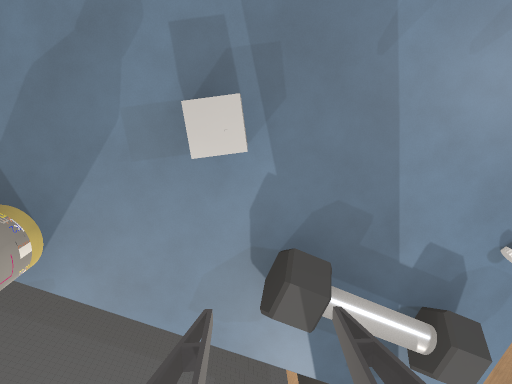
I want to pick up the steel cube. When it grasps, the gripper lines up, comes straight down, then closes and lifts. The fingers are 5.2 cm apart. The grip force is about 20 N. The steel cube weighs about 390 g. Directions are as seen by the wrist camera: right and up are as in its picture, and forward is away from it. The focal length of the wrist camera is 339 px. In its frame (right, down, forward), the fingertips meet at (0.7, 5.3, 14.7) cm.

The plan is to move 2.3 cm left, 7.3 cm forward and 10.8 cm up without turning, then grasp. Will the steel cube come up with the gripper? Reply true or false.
false

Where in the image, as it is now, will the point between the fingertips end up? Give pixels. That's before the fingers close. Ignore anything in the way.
(231, 107)
